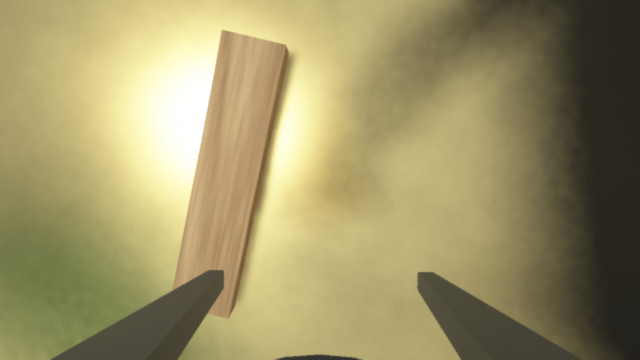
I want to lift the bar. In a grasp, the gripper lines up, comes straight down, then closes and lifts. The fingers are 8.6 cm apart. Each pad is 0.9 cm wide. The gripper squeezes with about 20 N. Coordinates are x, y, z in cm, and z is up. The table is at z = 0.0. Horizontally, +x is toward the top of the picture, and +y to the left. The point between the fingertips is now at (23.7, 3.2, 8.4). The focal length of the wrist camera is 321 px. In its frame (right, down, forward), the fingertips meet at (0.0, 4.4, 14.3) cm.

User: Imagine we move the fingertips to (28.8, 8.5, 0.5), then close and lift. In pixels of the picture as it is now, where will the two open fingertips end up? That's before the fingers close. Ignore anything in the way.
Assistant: (177, 157) and (305, 158)

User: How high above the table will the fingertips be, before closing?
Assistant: 0.5 cm

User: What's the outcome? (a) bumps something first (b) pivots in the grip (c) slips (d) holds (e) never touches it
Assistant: d

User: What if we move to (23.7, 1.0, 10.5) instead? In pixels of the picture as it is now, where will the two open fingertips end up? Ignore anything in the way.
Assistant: (263, 301) and (490, 303)

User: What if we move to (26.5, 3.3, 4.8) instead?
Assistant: (239, 201) and (397, 202)
